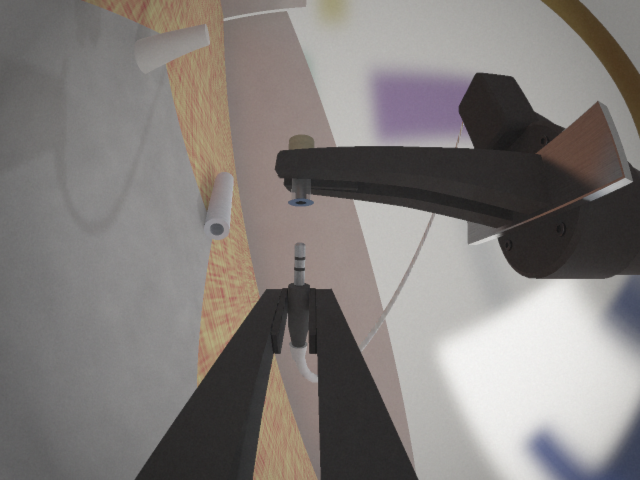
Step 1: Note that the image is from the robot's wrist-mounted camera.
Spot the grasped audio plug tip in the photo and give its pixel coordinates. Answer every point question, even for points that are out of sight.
x=300, y=243
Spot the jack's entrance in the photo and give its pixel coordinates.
x=300, y=202
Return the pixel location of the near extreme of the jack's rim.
x=300, y=201
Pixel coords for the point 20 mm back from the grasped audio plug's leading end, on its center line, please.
x=298, y=302
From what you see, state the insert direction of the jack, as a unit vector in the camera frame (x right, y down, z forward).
[-0.02, -0.99, 0.16]
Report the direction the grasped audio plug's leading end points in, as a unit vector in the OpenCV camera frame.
[0.04, -0.99, -0.13]
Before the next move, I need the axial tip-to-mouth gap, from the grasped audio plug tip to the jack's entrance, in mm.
14 mm
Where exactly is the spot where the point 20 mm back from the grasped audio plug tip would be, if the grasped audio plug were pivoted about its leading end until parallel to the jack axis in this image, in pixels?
x=300, y=306
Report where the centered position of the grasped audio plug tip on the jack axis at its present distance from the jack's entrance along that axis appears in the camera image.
x=300, y=244
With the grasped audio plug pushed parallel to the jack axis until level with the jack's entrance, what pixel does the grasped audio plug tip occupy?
x=300, y=199
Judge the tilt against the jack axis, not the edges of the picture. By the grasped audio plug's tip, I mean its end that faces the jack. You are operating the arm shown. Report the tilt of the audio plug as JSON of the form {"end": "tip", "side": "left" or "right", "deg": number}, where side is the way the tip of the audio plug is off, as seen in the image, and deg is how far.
{"end": "tip", "side": "right", "deg": 2}
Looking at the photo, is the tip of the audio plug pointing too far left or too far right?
It's pointing too far right.
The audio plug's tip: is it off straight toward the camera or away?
Toward, by 17°.
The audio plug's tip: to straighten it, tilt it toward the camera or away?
Away, by 17°.
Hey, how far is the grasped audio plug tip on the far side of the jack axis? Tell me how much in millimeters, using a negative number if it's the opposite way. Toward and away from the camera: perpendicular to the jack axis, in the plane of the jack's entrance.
-3
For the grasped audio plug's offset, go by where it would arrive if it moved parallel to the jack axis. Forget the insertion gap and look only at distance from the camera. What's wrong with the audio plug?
Too close to the camera.
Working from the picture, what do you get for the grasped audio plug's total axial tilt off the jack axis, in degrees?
17°
